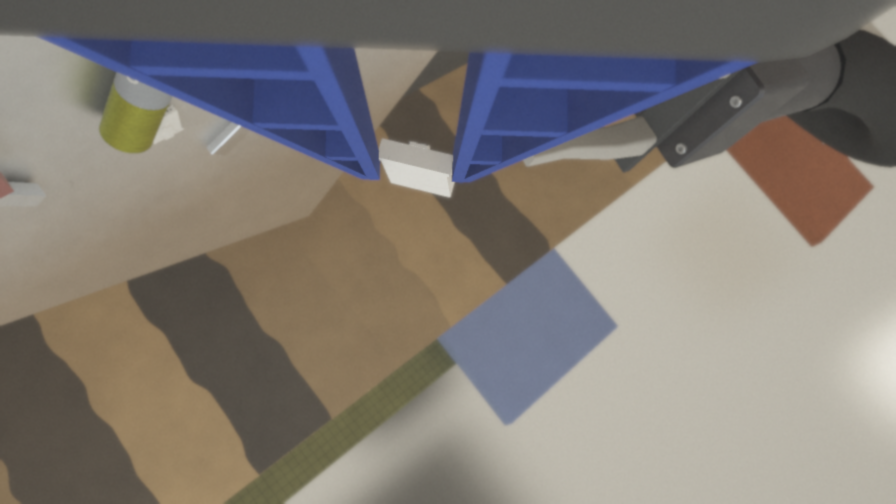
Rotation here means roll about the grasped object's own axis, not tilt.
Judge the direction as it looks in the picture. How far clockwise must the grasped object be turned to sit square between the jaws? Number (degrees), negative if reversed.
-14
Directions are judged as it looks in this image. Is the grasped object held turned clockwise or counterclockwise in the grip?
clockwise
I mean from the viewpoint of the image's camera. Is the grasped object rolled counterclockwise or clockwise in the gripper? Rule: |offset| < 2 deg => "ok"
clockwise
